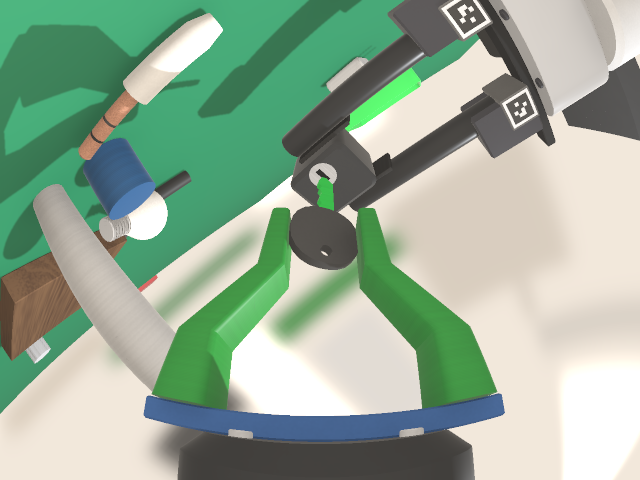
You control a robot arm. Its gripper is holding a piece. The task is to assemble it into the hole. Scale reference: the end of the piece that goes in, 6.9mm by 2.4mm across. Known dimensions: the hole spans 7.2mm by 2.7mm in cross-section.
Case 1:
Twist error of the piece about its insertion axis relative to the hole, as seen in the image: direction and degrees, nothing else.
counterclockwise 26°
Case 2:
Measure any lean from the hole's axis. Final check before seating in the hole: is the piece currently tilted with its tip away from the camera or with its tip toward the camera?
It is tilted with its tip 8° toward the camera.
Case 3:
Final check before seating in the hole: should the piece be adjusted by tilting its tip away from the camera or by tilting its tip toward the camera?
It should be adjusted by tilting its tip 8° away from the camera.
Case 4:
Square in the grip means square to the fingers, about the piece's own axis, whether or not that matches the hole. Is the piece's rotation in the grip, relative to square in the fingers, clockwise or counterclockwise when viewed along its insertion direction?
Clockwise
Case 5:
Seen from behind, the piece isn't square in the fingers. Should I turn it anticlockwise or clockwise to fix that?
anticlockwise
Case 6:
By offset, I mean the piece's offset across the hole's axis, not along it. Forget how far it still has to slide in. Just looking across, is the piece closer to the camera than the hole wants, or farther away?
closer
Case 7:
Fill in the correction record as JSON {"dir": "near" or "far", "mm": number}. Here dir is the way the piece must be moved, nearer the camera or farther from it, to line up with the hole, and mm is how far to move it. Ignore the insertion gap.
{"dir": "far", "mm": 7}
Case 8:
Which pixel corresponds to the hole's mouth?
[322, 175]
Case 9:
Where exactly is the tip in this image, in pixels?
[323, 179]
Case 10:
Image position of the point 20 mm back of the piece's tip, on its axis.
[323, 214]
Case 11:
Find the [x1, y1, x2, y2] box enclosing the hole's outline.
[315, 168, 330, 181]
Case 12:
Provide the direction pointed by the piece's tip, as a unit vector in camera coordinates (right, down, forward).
[0.00, -0.76, 0.65]
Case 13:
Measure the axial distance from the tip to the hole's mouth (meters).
0.017
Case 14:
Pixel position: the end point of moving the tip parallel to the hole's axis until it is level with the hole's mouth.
[324, 161]
